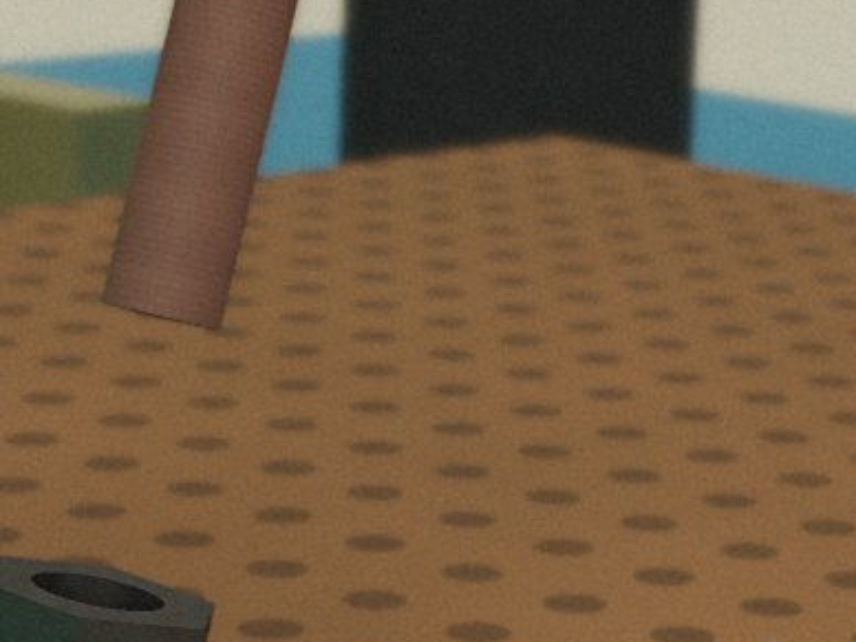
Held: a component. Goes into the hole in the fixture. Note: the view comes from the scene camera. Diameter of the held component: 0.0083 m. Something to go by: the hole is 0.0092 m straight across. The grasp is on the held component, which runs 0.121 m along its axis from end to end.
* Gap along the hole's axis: 19.2 mm
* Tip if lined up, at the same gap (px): (160, 317)
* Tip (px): (160, 317)
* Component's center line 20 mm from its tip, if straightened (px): (226, 28)
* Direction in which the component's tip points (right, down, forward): [-0.22, 0.97, -0.08]
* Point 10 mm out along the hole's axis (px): (130, 449)
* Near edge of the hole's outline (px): (94, 605)
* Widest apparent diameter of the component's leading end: 124 px
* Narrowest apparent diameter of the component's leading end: 2 px
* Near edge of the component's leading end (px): (160, 316)
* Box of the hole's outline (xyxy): [30, 572, 164, 611]
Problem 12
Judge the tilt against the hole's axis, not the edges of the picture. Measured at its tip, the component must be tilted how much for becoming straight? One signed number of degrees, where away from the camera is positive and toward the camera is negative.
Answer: +8.5°
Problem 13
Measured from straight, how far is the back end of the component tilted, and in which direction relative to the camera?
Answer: 8.5°, away from the camera
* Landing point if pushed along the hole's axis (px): (97, 591)
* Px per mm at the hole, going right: 14.9
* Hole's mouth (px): (97, 591)
